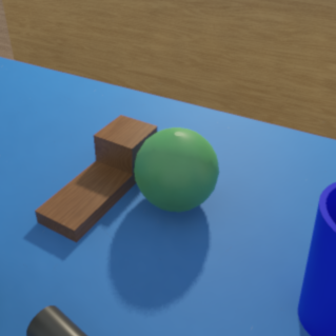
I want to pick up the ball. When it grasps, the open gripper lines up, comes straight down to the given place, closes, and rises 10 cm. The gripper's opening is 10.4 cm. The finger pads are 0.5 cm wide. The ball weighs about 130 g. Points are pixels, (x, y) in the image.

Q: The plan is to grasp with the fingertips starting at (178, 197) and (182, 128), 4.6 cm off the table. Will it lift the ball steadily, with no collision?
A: Yes
